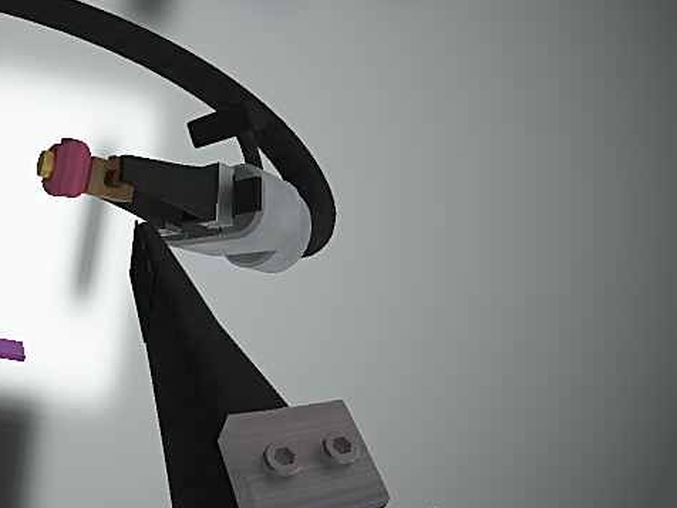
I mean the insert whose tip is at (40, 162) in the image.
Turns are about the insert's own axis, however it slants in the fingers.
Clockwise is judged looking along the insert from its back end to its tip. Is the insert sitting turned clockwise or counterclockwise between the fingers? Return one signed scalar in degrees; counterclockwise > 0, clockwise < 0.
12
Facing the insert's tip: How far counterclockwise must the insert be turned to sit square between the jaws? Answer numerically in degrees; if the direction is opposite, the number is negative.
12
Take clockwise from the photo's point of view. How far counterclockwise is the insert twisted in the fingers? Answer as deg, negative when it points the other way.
-12
